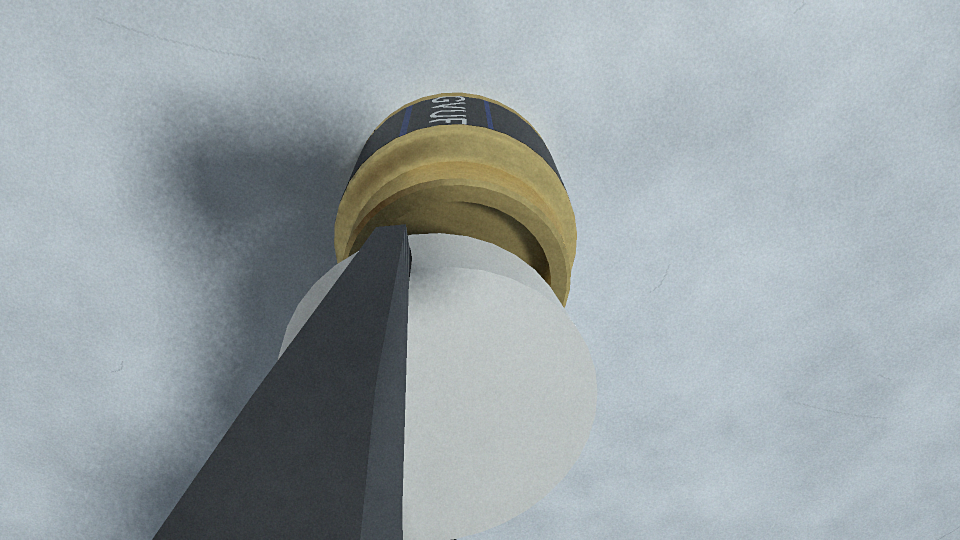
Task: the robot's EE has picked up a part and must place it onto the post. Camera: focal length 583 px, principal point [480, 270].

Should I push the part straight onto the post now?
No. Swing the part's tail end 6.7° left and 7.6° away from the camera, pivoting on its leading end. Move the part 4.5 mm right and 6.1 mm toward the camera. Then guide it straight on.
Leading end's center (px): [431, 369]
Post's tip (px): [456, 288]
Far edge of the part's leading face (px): [431, 481]
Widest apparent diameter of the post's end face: 221 px
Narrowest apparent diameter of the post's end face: 188 px
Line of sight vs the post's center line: 32.2°
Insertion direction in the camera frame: [-0.04, -0.51, 0.86]
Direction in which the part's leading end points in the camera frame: [-0.16, -0.39, 0.91]
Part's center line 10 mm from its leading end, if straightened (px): [428, 409]
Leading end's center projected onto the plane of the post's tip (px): [433, 313]
